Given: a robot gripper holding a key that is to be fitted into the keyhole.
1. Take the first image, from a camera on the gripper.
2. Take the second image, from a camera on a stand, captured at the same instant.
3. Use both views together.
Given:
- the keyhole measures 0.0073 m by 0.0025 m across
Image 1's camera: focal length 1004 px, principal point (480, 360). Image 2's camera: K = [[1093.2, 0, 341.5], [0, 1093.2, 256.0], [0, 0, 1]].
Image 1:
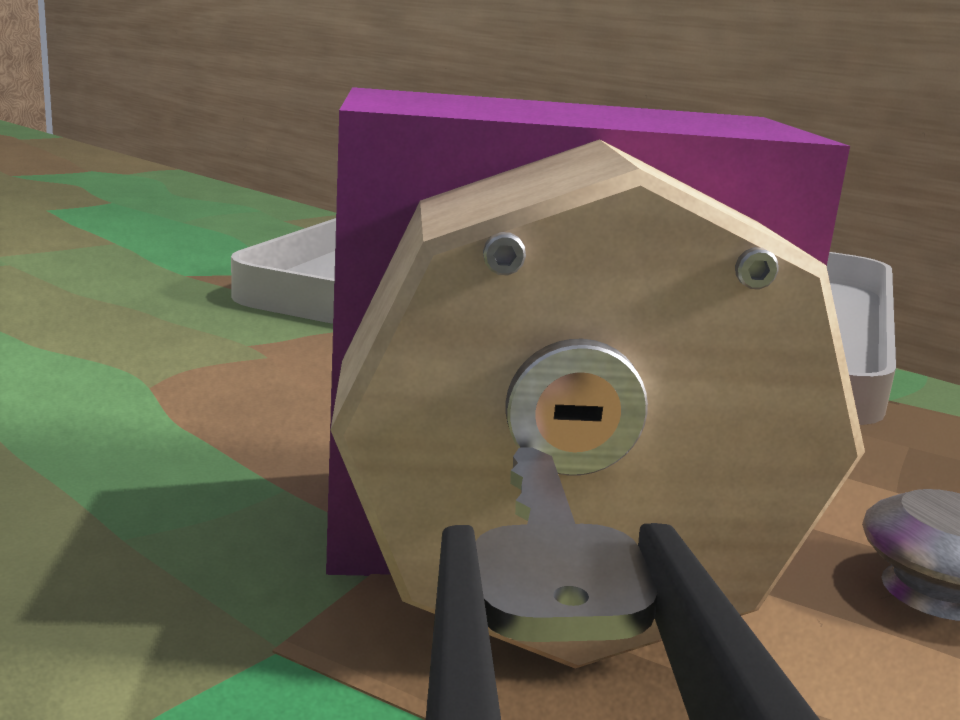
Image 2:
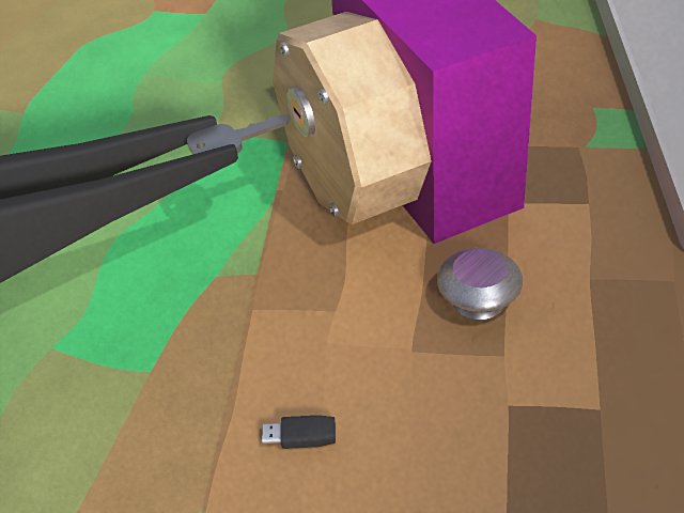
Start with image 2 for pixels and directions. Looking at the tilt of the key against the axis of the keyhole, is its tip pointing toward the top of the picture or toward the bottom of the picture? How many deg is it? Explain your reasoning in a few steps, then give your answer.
Tip at (289, 117)
30 mm back along its center line: (224, 140)
If it were straight, that would be at (224, 139)
The difference has a component of 0.5 px toward the bottom of the picture
At about 2.41 px/mm, that's 0.5 / 2.41 = 0.2 mm
Its tail end leans asin(0.2 / 30) = 0° that way
Answer: 0°

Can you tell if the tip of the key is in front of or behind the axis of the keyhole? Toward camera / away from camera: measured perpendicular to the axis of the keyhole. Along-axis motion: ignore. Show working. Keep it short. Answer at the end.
Image 2: tip at (289, 117), keyhole at (297, 113)
Image 1: tip at (525, 454), keyhole at (578, 412)
Let g be the gap along the axis, d the offset away from image 2's camera, and s the offset downward in image 2
s ≈ 0.5 mm
In image 2 it looks 3.8 mm out along the axis: 0.96 g + 0.28 d = 3.8
In image 1 it looks -9.7 mm across the axis (right is positive): -0.98 d + 0.2 s = -9.7
Solving: g = 1.0 mm, d = 10.0 mm
Answer: Behind

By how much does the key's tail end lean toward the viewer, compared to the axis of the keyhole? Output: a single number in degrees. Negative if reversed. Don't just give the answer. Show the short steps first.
If it were straight, the key would be seen about 74° from end-on
It's seen about 74° from end-on
Its tail end leans 74 - 74 = 0°
Answer: 0

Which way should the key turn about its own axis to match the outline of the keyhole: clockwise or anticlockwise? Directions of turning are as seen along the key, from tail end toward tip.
Clockwise
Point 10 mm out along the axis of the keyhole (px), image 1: (589, 440)
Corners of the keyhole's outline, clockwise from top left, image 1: (555, 404), (603, 406), (601, 421), (553, 419)
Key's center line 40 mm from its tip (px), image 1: (569, 604)
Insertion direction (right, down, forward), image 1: [-0.07, -0.34, 0.94]
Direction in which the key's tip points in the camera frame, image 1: [-0.08, -0.34, 0.94]
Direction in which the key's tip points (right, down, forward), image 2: [0.89, -0.36, 0.28]
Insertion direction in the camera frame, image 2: [0.90, -0.35, 0.28]
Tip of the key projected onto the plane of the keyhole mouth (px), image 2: (291, 116)
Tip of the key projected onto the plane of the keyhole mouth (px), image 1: (524, 451)
